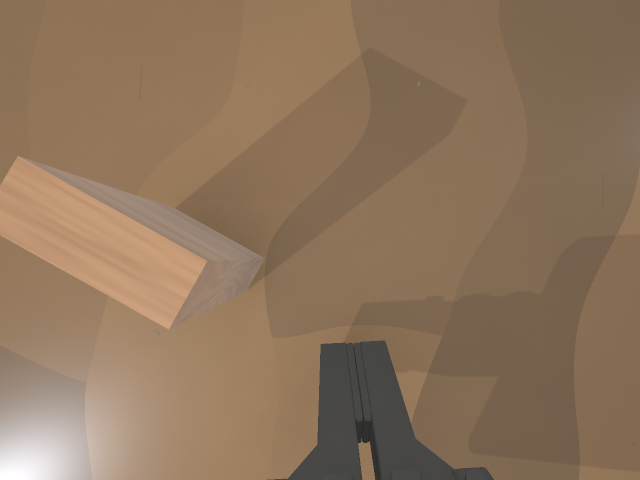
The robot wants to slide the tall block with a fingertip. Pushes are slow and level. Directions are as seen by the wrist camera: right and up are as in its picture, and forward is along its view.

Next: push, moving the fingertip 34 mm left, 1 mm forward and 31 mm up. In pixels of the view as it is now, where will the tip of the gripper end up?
[248, 258]

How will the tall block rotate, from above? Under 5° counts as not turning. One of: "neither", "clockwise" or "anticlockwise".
anticlockwise
